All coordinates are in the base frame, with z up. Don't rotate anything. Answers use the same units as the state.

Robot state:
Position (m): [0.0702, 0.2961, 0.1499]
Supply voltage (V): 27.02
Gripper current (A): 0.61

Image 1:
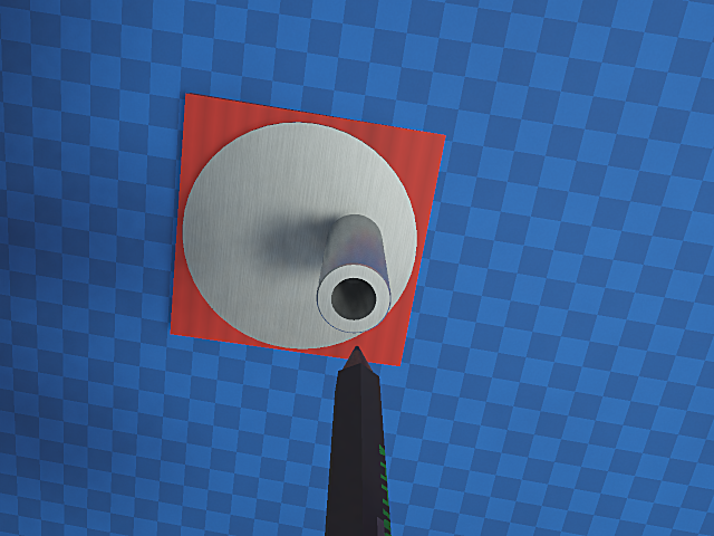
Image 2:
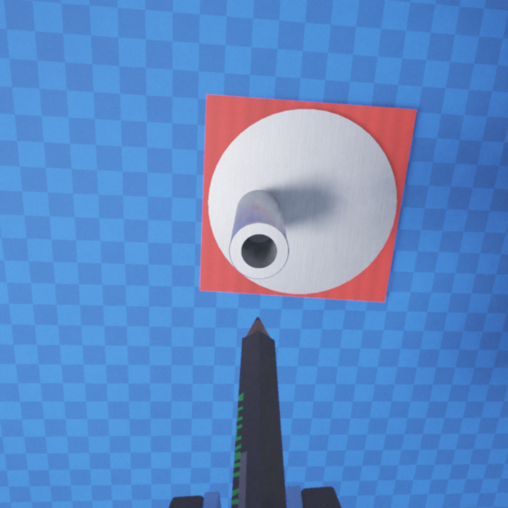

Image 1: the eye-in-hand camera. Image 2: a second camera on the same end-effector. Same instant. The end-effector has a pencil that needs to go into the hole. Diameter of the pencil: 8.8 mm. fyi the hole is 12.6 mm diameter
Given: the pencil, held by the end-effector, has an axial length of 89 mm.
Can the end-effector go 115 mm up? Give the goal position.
[0.0702, 0.2961, 0.2649]
